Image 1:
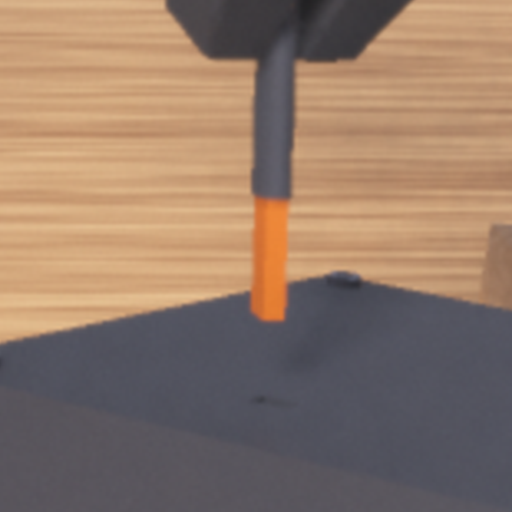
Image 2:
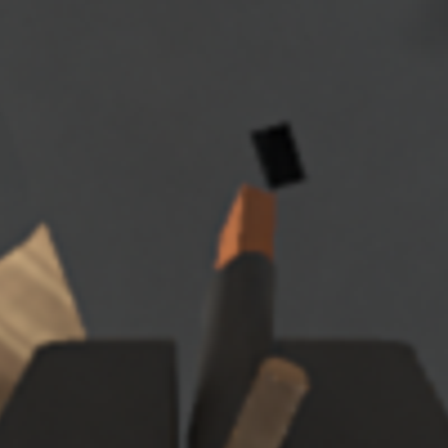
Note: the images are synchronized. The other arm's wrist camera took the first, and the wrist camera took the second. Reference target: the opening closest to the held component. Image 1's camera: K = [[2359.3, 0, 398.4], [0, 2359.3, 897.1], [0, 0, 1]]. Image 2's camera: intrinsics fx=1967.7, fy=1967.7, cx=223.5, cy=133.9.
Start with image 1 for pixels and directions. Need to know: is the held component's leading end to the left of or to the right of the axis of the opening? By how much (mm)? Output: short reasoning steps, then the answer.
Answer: Leading end at [267, 315], opening at [274, 402]
Gap along the axis ≈ 9.3 mm
Pushed straight in, it lands at [262, 405]
Its miss has a component of 12.2 px to the left
Scale that way ≈ 9.52 px/mm
Offset = 12.2 / 9.52 = 1.3 mm
Final answer: left, 1.3 mm
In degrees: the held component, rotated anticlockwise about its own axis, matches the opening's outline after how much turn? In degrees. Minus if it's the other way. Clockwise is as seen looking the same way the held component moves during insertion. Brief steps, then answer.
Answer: Across its leading end, its midline runs from [257, 316] to [278, 315]
Matched to the opening, that would run from [261, 317] to [273, 313]
So it's rolled about 38° clockwise
Final answer: 38
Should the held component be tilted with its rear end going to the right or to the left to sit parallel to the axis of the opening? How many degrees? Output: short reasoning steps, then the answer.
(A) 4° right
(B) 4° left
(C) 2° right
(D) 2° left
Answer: Leading end at [267, 315]
20 mm back along its center line: [274, 114]
If it were straight, that would be at [280, 113]
The difference has a component of 6.0 px to the left
At about 10.07 px/mm, that's 6.0 / 10.07 = 0.6 mm
Its rear end leans asin(0.6 / 20) = 2° that way, so its leading end points to the right
Final answer: C
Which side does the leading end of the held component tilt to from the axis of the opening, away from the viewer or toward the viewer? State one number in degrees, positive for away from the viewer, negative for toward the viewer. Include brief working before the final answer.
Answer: If it were straight, the held component would be seen about 79° from end-on
It's seen about 77° from end-on
Its rear end leans 79 - 77 = 2° toward the viewer, so its leading end points away from the viewer
Final answer: 2
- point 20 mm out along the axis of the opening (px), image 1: [286, 208]
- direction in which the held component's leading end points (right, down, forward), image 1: [-0.06, 0.89, 0.45]
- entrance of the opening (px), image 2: [278, 156]
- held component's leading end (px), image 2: [249, 215]
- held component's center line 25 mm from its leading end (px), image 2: [231, 398]
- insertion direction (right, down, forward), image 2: [0.01, -0.35, 0.94]
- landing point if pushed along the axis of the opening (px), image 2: [248, 163]
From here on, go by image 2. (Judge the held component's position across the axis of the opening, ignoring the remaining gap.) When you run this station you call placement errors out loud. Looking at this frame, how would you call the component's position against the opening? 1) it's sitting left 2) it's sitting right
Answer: 1
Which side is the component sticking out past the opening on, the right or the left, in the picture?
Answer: left
